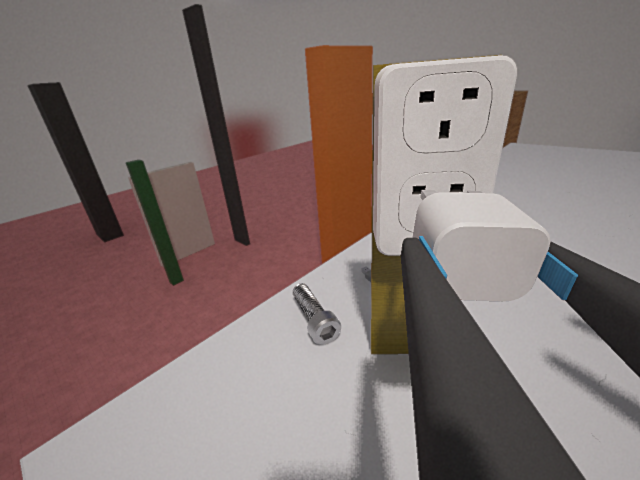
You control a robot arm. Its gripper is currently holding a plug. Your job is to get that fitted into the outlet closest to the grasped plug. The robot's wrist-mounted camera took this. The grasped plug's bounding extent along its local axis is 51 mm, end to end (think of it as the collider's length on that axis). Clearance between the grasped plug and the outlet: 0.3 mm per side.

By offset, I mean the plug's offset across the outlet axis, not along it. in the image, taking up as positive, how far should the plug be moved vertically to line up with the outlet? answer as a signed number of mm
-8.0 mm
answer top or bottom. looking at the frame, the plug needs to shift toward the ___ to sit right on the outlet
bottom
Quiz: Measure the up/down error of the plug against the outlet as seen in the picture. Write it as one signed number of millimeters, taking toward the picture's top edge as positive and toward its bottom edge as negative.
+8.0 mm
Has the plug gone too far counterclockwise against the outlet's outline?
No
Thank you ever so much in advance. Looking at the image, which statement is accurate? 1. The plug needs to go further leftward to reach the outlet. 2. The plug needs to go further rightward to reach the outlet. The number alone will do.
2
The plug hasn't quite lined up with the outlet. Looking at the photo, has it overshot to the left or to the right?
It has overshot to the left.
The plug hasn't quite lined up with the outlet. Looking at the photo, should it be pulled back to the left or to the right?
It should be pulled back to the right.
